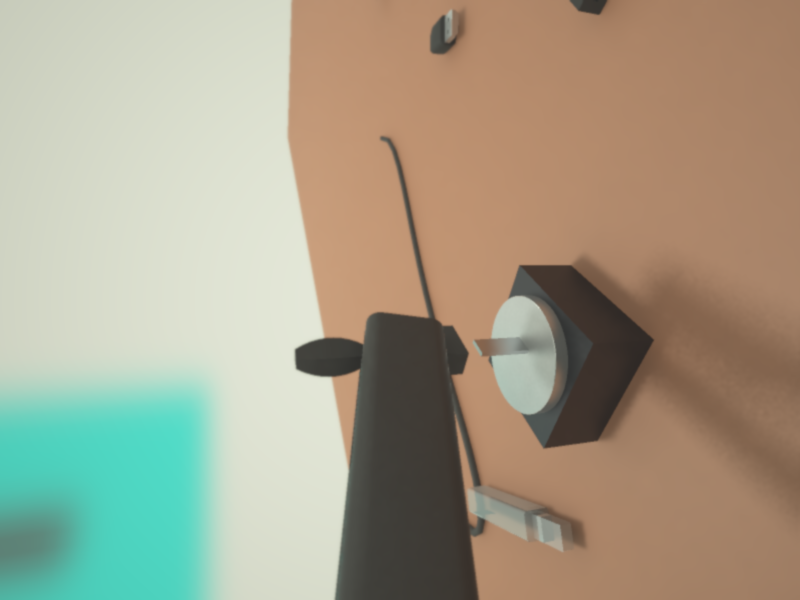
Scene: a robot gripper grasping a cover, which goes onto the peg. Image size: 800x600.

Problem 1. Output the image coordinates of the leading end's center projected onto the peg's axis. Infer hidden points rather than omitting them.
(457, 349)
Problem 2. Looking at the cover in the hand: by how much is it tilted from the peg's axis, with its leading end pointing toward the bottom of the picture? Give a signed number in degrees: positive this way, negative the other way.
0
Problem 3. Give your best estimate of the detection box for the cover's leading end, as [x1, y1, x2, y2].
[447, 324, 469, 375]
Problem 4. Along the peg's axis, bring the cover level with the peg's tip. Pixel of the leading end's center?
(477, 348)
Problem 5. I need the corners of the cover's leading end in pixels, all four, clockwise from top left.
(452, 324), (469, 353), (463, 375), (447, 345)
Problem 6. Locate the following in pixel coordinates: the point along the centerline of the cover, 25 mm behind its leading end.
(384, 353)
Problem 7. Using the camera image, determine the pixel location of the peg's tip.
(477, 348)
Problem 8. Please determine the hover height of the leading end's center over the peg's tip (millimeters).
7.1
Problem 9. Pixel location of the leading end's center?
(457, 349)
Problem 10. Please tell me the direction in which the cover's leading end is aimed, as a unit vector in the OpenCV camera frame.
[0.95, -0.02, 0.30]
